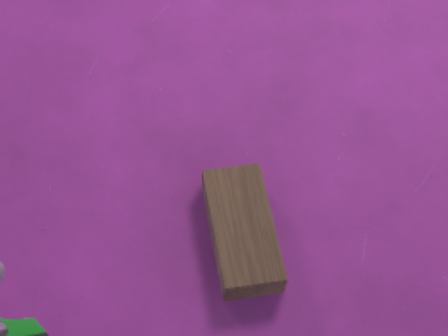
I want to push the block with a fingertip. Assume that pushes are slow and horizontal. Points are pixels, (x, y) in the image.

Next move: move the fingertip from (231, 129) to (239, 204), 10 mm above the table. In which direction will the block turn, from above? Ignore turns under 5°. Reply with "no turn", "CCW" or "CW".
no turn
